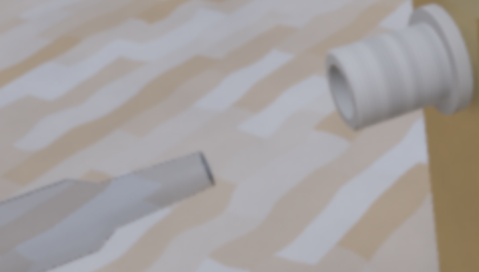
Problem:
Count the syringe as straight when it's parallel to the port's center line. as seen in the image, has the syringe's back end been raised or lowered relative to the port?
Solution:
it's been lowered.
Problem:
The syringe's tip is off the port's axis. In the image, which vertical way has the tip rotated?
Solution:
Up
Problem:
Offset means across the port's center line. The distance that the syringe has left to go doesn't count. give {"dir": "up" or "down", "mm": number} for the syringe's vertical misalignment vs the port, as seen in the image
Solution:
{"dir": "down", "mm": 4}
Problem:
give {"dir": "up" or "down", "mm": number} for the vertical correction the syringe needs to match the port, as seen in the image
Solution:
{"dir": "up", "mm": 4}
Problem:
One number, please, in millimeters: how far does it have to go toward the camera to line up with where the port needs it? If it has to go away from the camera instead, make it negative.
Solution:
+3 mm
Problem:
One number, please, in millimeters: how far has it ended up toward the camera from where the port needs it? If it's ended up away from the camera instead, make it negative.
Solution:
-3 mm
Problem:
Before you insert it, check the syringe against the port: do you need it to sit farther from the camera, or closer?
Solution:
Closer
